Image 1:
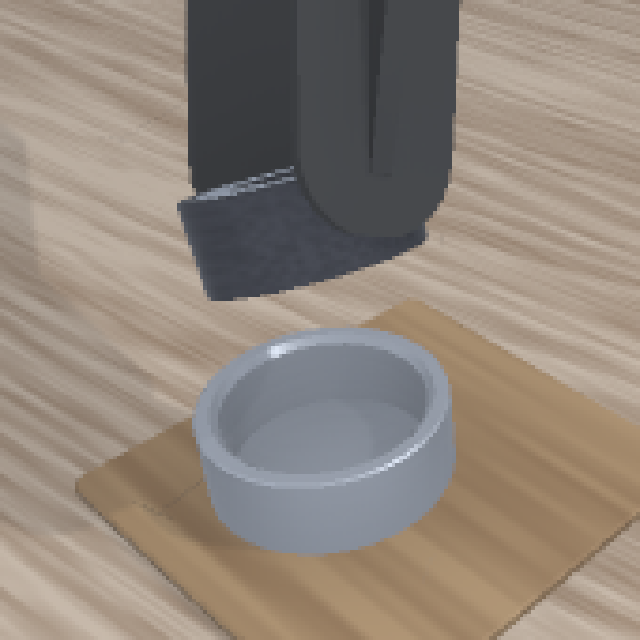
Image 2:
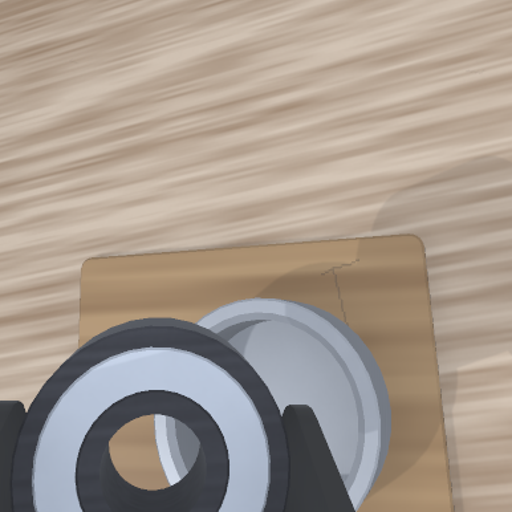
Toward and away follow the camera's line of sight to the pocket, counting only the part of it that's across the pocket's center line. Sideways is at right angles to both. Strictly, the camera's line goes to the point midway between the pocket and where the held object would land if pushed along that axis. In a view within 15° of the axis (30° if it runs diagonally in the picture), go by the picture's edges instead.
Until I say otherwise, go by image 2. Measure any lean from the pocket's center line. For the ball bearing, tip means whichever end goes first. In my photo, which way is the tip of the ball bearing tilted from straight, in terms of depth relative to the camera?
Away from the camera

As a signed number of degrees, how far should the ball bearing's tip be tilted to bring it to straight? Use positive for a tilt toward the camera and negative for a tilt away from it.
+22°

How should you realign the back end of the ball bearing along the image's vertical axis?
Tilt it up

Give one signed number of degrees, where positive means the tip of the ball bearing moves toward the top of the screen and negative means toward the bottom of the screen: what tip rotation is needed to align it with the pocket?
-13

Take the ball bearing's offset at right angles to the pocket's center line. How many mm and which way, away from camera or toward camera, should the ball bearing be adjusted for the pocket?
5.2 mm toward the camera.

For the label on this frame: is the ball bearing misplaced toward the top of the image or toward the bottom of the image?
Top

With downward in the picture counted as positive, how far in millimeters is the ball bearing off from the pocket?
-2.7 mm

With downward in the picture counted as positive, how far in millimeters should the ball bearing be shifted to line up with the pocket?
+2.7 mm
